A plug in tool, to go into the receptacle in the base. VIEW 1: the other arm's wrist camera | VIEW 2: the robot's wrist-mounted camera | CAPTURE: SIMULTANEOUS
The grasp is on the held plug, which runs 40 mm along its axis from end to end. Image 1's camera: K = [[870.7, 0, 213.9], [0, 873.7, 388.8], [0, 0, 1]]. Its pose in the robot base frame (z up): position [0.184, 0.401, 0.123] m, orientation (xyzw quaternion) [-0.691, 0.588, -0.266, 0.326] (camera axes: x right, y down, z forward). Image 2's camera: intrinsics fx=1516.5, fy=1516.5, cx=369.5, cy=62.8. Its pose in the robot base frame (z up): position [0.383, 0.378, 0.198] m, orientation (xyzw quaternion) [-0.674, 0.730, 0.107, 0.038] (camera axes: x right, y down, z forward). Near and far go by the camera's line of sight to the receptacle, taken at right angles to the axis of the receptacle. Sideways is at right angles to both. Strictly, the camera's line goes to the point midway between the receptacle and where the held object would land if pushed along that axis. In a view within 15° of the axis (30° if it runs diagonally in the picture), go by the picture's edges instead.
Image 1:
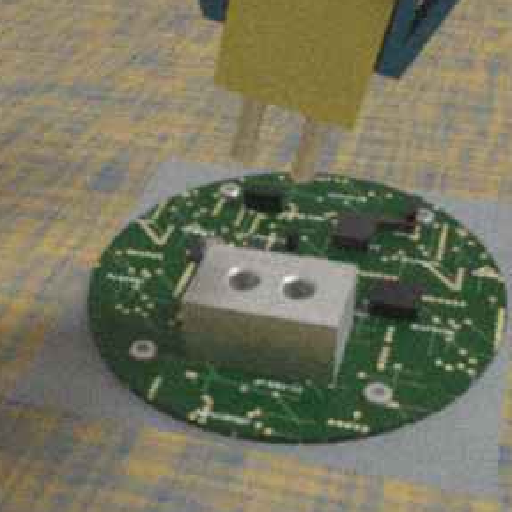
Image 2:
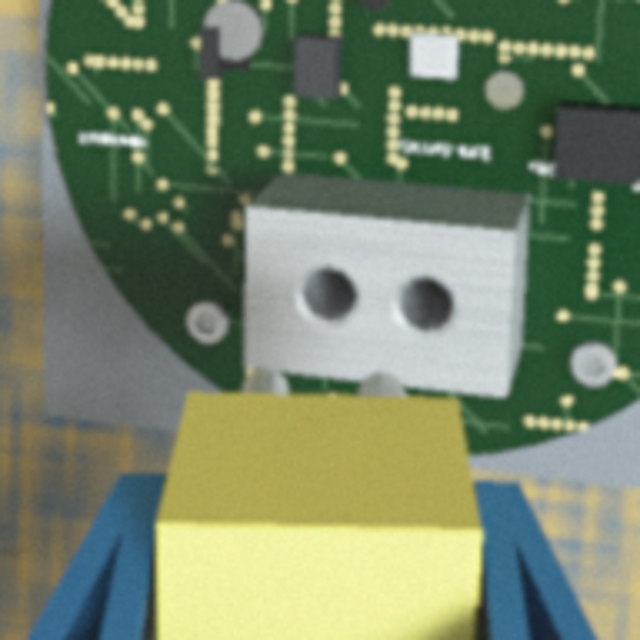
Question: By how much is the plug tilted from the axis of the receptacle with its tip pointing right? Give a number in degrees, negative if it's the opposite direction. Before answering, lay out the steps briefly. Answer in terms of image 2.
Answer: Tip at (323, 391)
30 mm back along its center line: (319, 537)
If it were straight, that would be at (240, 532)
The difference has a component of 70.4 px right
At about 11.9 px/mm, that's 70.4 / 11.9 = 5.9 mm
Its back end leans asin(5.9 / 30) = 11° that way, so its tip points left
So: -11
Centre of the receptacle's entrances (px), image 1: (270, 282)
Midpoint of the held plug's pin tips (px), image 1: (271, 165)
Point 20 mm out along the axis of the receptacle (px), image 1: (271, 200)
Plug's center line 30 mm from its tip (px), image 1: (312, 10)
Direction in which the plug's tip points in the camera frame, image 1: [-0.17, 0.65, 0.74]
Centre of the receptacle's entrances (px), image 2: (376, 301)
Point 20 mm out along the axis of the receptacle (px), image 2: (339, 364)
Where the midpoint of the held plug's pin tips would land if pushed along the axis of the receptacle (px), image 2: (376, 300)
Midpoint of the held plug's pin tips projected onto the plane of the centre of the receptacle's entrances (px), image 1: (271, 282)
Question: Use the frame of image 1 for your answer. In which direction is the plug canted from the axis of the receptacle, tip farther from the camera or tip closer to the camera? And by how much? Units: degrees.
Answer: Farther, 3 deg
